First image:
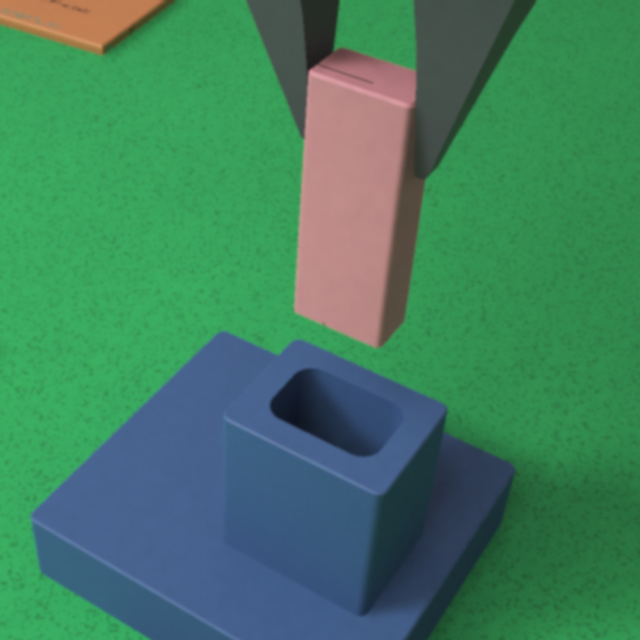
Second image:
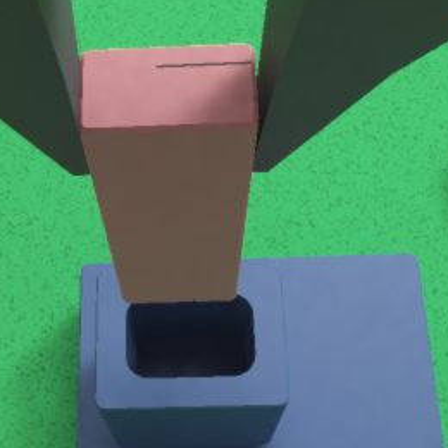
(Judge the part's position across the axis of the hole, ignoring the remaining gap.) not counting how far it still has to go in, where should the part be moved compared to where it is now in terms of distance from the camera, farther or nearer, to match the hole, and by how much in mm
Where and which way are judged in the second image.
nearer, 1.9 mm
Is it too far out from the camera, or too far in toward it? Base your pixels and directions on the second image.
Too far out from the camera, 1.9 mm.
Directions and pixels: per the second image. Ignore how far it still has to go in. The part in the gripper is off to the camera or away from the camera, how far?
Away from the camera, 1.9 mm.
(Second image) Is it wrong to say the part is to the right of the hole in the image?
Yes
